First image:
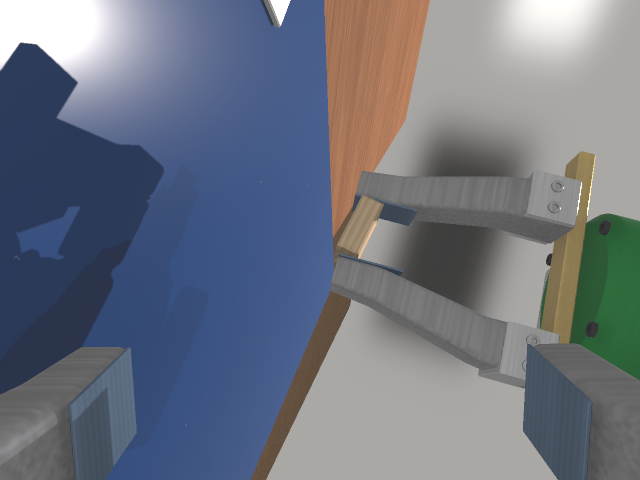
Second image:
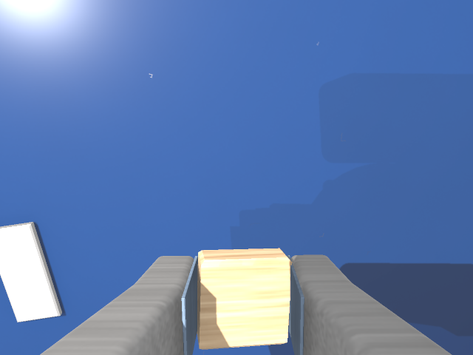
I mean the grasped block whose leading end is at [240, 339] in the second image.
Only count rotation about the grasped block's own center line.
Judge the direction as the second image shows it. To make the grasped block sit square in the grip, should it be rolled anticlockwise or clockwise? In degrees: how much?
clockwise, 11 deg
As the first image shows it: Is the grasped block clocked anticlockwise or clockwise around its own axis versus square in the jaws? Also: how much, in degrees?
clockwise, 11 deg
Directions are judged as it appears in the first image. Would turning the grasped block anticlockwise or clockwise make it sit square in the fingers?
anticlockwise
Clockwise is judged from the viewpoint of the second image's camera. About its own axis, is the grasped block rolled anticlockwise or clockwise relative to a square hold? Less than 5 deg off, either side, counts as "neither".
anticlockwise
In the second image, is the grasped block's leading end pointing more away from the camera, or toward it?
away
